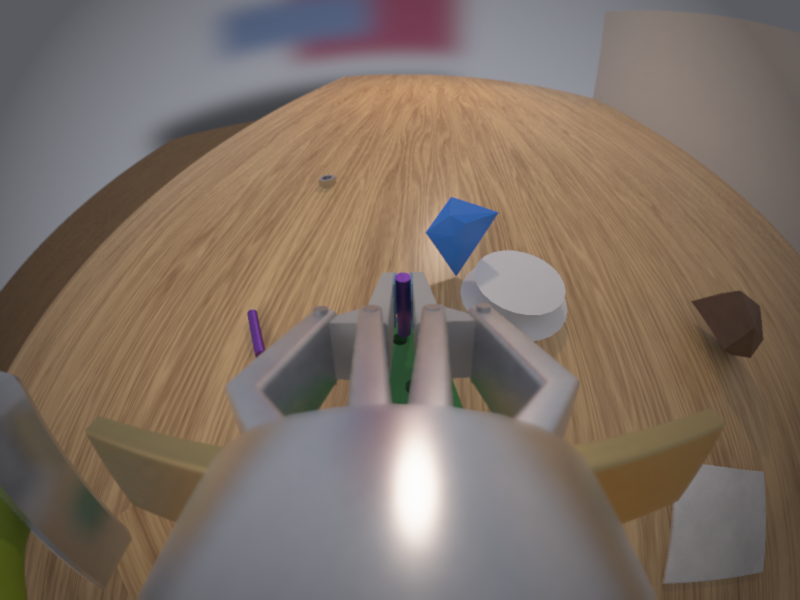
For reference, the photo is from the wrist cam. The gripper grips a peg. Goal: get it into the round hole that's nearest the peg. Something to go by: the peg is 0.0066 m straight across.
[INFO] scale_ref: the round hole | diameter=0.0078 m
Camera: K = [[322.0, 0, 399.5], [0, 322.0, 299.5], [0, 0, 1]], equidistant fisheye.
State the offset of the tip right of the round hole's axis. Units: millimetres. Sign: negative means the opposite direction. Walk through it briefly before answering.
Tip at (404, 332), round hole at (399, 339)
Gap along the axis ≈ 2.1 mm
Pushed straight in, it lands at (404, 335)
Its miss has a component of 4.5 px right
Scale that way ≈ 2.01 px/mm
Offset = 4.5 / 2.01 = 2.2 mm
Final answer: +2.2
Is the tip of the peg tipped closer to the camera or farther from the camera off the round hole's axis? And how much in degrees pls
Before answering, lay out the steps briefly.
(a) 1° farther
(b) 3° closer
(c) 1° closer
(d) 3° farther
Tip at (404, 332)
30 mm back along its center line: (403, 285)
If it were straight, that would be at (404, 288)
The difference has a component of 2.5 px farther from the camera
At about 1.59 px/mm, that's 2.5 / 1.59 = 1.6 mm
Its rear end leans asin(1.6 / 30) = 3° that way, so its tip points closer to the camera
Final answer: b
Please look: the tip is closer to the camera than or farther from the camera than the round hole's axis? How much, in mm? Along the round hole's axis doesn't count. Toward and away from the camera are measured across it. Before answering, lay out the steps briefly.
Tip at (404, 332), round hole at (399, 339)
Gap along the axis ≈ 2.1 mm
Pushed straight in, it lands at (404, 335)
Its miss has a component of 3.9 px farther from the camera
Scale that way ≈ 1.58 px/mm
Offset = 3.9 / 1.58 = 2.5 mm
Final answer: farther, 2.5 mm
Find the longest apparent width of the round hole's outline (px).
16 px
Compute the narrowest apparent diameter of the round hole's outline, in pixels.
12 px
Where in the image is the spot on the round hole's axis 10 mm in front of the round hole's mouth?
(399, 326)
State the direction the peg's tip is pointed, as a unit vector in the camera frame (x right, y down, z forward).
[0.03, 0.74, 0.67]
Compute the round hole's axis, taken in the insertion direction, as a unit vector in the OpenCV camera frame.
[0.02, 0.70, 0.71]
